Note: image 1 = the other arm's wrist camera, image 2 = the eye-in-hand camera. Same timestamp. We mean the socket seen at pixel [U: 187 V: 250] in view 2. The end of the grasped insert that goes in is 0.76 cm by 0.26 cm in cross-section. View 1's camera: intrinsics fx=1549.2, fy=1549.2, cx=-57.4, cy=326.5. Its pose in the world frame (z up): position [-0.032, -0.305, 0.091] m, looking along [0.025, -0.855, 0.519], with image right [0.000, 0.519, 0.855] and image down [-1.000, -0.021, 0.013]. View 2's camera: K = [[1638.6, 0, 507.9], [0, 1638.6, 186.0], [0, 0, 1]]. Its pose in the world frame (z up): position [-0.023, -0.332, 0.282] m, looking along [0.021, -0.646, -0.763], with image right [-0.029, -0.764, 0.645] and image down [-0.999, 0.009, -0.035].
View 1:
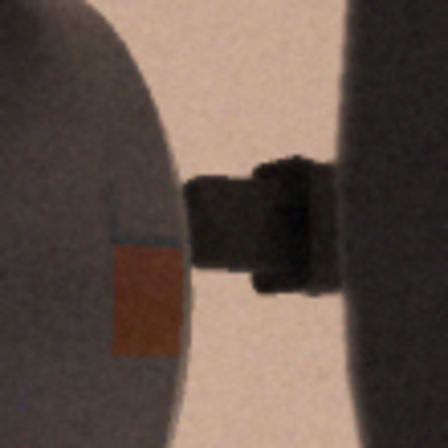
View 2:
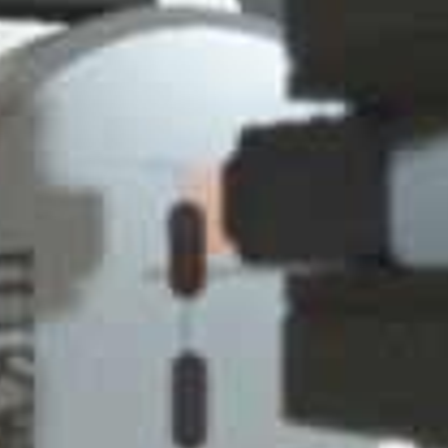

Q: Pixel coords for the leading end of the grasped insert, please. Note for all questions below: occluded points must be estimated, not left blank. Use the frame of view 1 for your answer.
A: [188, 222]
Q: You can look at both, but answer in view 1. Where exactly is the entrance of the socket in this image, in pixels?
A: [37, 270]
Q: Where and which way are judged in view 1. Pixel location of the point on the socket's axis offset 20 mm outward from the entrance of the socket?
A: [253, 281]
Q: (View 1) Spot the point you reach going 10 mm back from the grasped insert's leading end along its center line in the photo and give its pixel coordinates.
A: [291, 227]
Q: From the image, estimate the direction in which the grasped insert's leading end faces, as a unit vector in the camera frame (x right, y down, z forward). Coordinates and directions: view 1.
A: [-0.90, -0.01, -0.43]
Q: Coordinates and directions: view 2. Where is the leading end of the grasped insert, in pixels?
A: [232, 199]
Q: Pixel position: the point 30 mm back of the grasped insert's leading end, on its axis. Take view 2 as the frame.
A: [432, 186]
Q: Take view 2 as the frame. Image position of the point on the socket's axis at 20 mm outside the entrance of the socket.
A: [295, 254]
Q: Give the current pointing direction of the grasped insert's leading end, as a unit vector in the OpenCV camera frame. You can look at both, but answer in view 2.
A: [-0.57, 0.03, 0.82]
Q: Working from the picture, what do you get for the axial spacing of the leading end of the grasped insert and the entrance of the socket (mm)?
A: 12.5 mm
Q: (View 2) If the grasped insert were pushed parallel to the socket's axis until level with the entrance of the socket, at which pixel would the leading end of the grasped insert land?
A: [169, 200]
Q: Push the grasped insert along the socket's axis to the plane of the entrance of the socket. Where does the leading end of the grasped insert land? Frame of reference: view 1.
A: [49, 212]
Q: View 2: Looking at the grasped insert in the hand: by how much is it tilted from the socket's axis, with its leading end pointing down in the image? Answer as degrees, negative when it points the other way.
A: +1
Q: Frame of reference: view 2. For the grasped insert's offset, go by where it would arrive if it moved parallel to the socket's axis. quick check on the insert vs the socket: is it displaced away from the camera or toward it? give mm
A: toward the camera, 1.7 mm
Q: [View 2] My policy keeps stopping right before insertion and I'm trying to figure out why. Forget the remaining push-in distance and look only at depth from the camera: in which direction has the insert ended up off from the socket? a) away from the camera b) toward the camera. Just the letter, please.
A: b
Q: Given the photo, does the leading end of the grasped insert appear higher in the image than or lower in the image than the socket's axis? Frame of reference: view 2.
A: Higher
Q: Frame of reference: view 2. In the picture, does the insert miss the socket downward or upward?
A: It misses upward in the picture.
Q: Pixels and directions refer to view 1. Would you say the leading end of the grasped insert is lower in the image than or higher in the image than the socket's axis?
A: Higher
